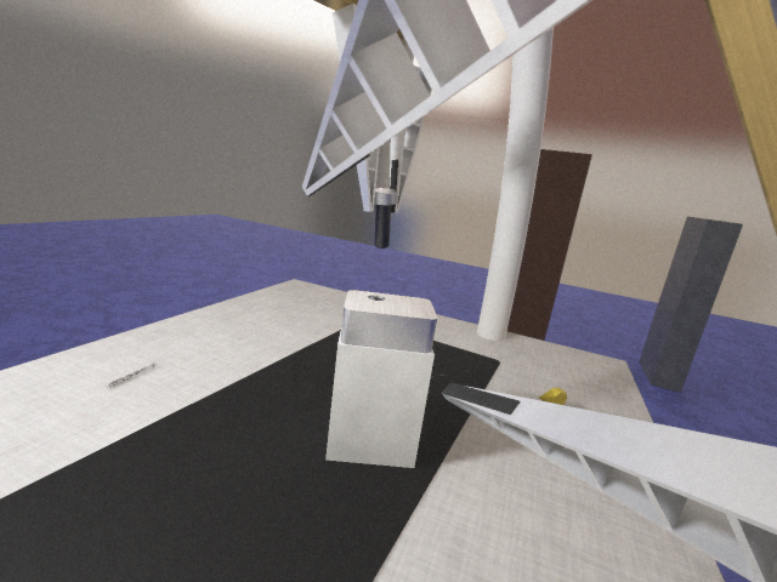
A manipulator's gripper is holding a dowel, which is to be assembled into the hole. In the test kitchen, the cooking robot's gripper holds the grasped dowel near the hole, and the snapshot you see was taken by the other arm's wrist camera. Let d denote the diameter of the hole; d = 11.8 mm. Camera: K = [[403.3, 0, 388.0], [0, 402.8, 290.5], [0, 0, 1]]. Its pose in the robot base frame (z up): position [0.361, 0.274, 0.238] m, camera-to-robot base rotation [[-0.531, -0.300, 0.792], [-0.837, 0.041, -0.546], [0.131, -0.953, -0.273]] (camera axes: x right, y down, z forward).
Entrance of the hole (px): (376, 297)
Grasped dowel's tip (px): (381, 246)
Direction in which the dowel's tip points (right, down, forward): [-0.05, 0.92, 0.40]
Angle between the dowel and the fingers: 11.0°
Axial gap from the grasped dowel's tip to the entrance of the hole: 41.7 mm
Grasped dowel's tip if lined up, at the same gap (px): (383, 246)
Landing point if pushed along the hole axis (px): (375, 298)

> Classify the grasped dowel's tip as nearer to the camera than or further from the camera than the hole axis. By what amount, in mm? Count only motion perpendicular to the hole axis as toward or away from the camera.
Can't tell exactly from this view: somewhere between 7.0 mm nearer and 7.0 mm further. I'd look again from closer, or from another side.

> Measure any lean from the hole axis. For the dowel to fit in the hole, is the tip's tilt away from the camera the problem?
Yes

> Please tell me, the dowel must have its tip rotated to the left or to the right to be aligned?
To the left.

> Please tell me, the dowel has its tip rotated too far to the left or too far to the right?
Too far to the right.

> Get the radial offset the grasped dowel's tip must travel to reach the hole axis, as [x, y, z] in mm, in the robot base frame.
[0.4, -1.5, 0.0]

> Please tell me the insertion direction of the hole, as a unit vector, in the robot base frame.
[0.00, 0.00, -1.00]
